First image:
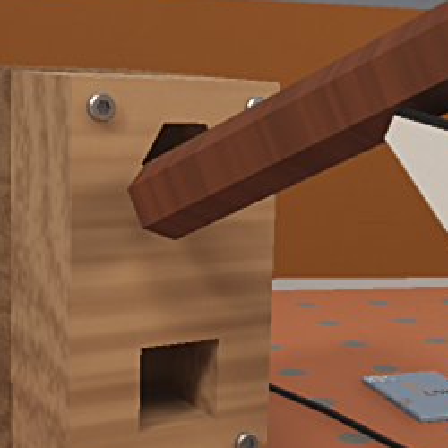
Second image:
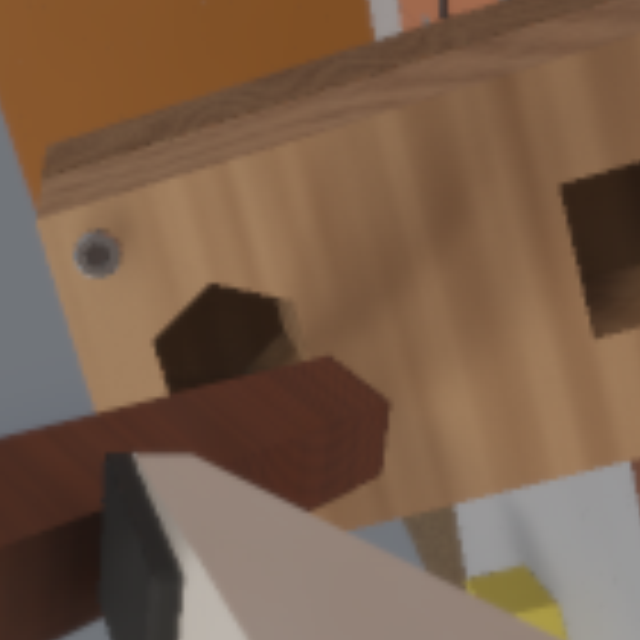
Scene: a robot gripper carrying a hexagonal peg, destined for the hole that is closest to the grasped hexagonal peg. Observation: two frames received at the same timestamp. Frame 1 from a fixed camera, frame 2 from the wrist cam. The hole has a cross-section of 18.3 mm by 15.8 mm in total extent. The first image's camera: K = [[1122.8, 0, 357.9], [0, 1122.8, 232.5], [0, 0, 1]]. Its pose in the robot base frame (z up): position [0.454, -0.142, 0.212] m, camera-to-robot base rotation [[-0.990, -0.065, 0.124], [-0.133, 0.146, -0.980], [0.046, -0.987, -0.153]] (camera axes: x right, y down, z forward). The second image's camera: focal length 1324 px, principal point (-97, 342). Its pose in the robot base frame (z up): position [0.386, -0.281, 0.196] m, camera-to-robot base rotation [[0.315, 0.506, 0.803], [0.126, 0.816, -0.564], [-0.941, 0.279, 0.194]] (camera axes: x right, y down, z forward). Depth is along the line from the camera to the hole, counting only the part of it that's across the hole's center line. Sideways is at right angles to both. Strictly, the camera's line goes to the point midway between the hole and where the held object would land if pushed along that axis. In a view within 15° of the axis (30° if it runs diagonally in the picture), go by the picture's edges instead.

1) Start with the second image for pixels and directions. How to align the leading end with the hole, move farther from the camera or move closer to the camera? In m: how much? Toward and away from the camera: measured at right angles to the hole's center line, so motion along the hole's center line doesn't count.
closer, 0.0093 m
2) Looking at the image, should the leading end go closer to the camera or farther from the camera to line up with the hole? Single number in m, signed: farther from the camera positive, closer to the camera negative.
-0.0093
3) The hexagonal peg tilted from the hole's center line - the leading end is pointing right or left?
right
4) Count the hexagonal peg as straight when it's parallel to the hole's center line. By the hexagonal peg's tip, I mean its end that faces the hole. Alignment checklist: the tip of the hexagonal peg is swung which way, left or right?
right
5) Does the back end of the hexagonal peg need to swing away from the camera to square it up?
Yes
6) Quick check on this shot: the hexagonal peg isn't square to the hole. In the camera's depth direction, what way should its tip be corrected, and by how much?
Toward the camera, 22°
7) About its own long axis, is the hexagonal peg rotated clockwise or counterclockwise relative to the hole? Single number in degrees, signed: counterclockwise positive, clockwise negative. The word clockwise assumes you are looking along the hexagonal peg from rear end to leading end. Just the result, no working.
-20
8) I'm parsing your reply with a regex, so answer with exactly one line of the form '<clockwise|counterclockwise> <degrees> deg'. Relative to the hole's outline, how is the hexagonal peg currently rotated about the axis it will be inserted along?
clockwise 20 deg
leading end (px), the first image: (158, 202)
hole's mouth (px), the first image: (184, 163)
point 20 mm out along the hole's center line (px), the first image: (233, 174)
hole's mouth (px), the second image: (232, 359)
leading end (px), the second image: (323, 426)
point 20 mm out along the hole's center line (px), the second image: (256, 413)
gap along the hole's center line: 0.0060 m
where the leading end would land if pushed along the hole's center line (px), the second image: (313, 410)
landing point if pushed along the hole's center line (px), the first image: (145, 198)
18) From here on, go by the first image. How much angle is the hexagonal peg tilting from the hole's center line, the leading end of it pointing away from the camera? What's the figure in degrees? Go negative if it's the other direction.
-11
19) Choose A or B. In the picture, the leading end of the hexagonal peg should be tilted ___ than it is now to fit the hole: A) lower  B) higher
B
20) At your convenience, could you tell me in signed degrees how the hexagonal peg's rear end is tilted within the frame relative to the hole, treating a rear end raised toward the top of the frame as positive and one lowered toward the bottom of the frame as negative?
+29°
